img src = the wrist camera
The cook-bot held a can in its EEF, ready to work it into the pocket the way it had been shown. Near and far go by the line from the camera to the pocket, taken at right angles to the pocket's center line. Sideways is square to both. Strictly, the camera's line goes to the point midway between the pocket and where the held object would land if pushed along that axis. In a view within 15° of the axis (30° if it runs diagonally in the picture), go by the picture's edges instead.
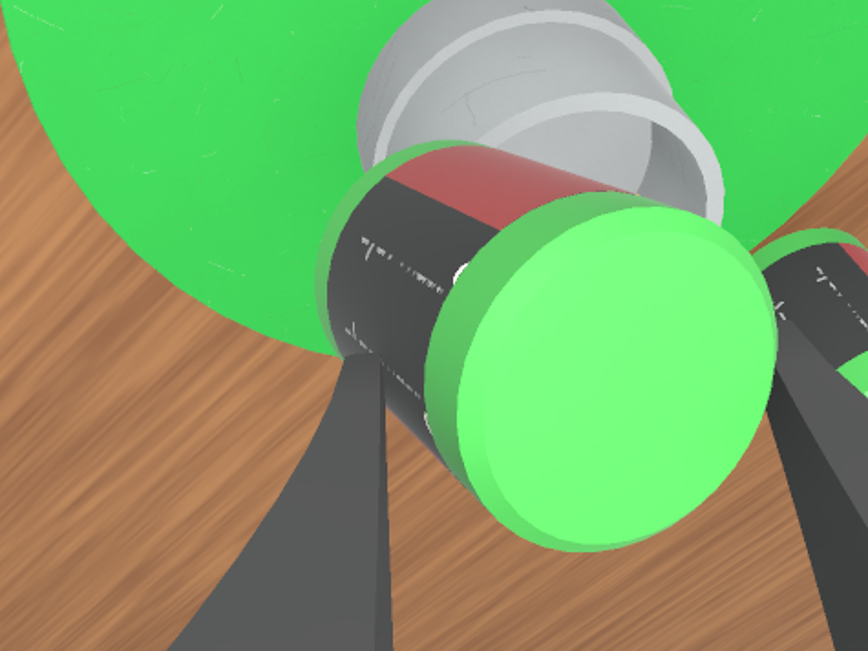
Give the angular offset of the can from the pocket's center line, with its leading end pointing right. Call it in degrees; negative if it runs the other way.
-17

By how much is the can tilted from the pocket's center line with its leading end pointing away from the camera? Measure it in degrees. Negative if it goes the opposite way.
14

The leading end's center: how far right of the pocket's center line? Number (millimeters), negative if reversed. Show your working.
Leading end at (435, 271), pocket at (569, 242)
Gap along the axis ≈ 12.8 mm
Pushed straight in, it lands at (418, 224)
Its miss has a component of 129.4 px left
Scale that way ≈ 6.41 px/mm
Offset = 129.4 / 6.41 = 20.2 mm
=> -20.2

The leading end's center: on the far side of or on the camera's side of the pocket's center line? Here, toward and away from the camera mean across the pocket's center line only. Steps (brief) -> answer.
Leading end at (435, 271), pocket at (569, 242)
Gap along the axis ≈ 12.8 mm
Pushed straight in, it lands at (418, 224)
Its miss has a component of 83.1 px towards the camera
Scale that way ≈ 5.09 px/mm
Offset = 83.1 / 5.09 = 16.3 mm
=> camera's side
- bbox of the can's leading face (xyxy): [324, 152, 539, 381]
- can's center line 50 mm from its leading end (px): (616, 384)
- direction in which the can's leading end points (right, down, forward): [-0.33, -0.34, 0.88]
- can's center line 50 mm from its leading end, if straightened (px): (532, 523)
